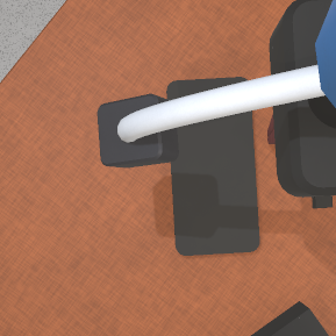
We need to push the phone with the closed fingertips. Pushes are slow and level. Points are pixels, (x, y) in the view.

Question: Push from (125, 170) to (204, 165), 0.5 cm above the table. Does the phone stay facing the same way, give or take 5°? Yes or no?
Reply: Yes
